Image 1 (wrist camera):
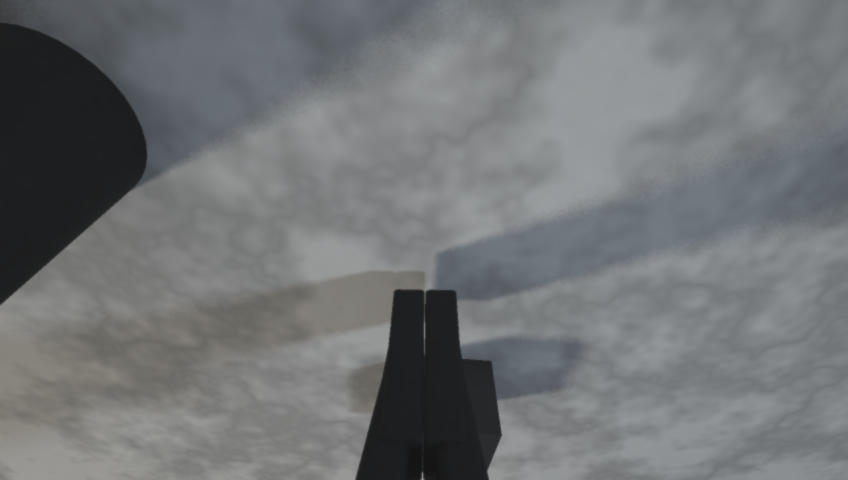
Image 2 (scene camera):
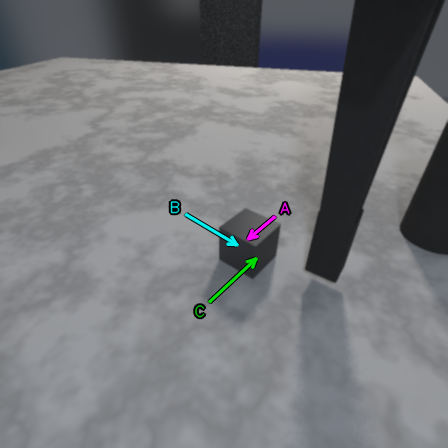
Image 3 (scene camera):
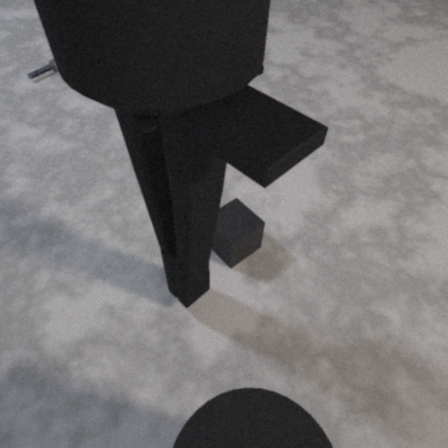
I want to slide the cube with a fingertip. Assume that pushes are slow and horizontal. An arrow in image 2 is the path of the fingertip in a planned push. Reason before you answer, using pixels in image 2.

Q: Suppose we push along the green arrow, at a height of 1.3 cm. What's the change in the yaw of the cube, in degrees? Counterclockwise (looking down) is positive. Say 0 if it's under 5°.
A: Center of mass: (248, 242)
Path: (209, 301) to (255, 259)
Looking along the push, its line passes 1.2 cm right of the center of mass.
Pushing on the right turns it counterclockwise.
Answer: 20
